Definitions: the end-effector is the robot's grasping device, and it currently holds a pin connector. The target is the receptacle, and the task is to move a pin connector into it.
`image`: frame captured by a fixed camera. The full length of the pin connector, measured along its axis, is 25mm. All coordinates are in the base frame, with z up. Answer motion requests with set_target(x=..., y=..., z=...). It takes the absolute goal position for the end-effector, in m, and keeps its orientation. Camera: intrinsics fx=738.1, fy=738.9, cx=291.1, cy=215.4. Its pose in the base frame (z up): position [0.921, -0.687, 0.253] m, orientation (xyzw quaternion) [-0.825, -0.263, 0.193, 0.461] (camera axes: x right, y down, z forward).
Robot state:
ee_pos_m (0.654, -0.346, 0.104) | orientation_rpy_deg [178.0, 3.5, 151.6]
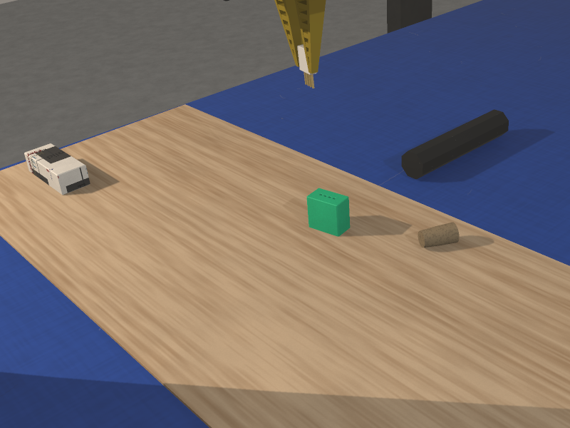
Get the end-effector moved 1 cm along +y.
set_target(x=0.654, y=-0.336, z=0.104)
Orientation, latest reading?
[178.0, 3.5, 151.6]
